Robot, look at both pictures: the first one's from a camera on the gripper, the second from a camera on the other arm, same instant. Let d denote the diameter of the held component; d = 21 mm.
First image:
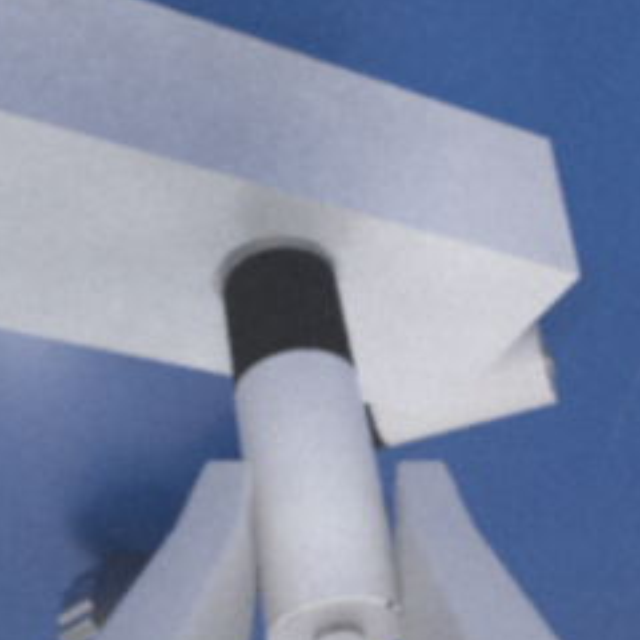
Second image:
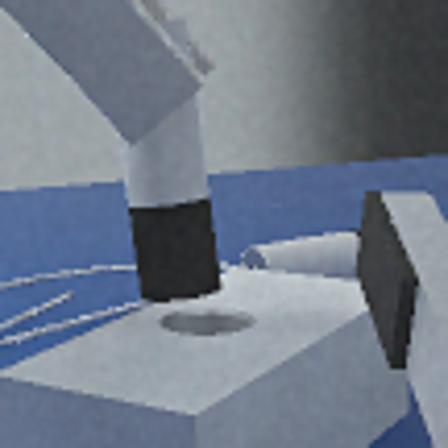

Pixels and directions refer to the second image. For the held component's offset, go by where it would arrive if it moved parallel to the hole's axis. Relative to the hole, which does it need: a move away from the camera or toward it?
toward
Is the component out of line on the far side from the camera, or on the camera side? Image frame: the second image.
On the far side from the camera, 0.8 mm.
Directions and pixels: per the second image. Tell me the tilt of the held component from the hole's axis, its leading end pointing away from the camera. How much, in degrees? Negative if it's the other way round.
-5
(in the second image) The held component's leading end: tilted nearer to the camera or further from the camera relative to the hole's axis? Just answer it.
Nearer
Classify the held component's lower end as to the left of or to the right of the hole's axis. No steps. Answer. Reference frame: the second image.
Left
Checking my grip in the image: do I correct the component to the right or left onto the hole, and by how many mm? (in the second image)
Right, 6.4 mm
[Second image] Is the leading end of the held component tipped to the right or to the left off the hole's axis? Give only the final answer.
Right
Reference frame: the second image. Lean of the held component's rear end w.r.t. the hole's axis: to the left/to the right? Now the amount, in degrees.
5° left
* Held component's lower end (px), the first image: (279, 288)
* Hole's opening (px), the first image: (278, 281)
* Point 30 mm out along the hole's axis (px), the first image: (287, 415)
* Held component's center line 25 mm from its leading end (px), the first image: (297, 395)
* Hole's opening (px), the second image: (207, 321)
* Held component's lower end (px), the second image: (181, 294)
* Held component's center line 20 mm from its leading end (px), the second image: (171, 217)
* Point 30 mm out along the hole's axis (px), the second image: (202, 206)
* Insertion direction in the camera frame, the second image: [0.05, 0.99, 0.12]
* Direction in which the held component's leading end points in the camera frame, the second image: [0.13, 0.99, 0.03]
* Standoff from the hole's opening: 7.1 mm
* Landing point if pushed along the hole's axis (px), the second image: (182, 320)
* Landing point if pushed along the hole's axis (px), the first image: (277, 258)
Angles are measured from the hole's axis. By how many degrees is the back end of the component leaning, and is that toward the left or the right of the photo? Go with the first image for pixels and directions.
4°, toward the right.
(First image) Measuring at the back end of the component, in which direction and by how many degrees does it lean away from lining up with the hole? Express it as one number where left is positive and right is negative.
-4°
